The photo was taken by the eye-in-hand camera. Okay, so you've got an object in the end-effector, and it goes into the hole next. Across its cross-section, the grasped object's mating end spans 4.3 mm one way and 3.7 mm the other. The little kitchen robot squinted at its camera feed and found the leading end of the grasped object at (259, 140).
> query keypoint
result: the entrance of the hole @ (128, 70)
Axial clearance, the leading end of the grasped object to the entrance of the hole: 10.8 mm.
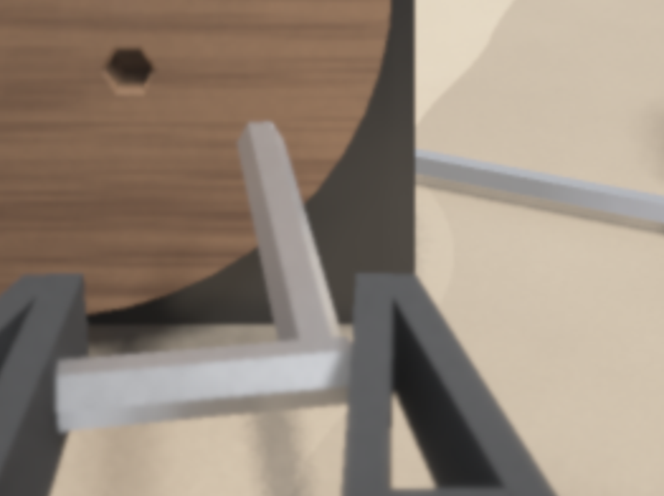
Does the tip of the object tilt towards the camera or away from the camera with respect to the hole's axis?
Away
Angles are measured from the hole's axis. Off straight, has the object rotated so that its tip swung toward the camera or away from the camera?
Away from the camera
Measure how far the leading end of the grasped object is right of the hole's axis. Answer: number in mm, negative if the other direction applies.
+14.0
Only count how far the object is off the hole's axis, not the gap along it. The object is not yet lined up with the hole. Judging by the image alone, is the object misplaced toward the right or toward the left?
Toward the right
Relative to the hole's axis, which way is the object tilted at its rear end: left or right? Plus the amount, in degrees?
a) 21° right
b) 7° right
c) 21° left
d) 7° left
b
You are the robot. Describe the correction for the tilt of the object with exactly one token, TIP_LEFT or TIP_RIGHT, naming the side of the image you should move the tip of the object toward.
TIP_RIGHT
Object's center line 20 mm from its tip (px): (279, 219)
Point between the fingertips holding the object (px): (221, 320)
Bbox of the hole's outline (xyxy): [105, 51, 151, 90]
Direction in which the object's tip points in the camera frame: [-0.17, -0.16, 0.97]
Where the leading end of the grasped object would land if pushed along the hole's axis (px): (269, 93)
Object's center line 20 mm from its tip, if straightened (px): (238, 246)
